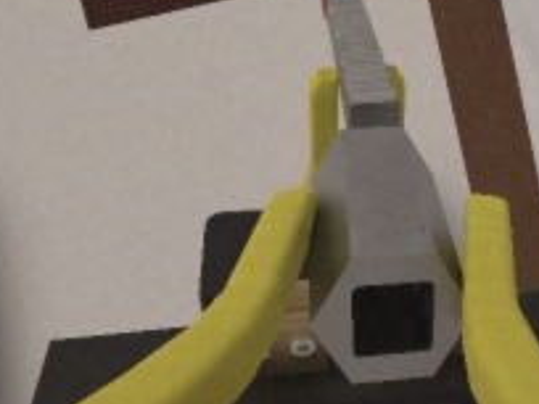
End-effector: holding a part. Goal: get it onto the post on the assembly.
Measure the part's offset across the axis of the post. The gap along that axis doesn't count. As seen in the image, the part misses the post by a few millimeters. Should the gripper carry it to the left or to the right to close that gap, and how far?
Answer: To the right, 1.8 mm
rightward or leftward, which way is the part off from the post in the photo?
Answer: leftward
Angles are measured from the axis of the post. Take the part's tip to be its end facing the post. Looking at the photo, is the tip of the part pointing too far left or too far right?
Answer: It's pointing too far right.
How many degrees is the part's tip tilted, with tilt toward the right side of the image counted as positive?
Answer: 2°
